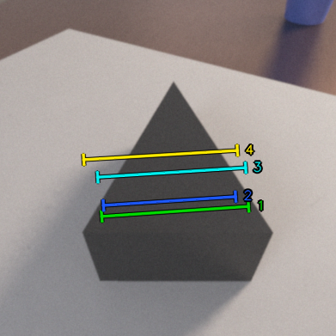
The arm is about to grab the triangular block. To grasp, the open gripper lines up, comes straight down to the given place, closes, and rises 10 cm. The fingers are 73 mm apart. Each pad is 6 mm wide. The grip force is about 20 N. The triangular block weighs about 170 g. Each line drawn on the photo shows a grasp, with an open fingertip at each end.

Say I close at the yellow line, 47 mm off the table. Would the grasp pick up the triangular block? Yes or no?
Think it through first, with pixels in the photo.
Open fingertips: (83, 159) and (237, 150)
Way in: clear.
Between the pads: nothing. They close 4 mm short of it.
Answer: No
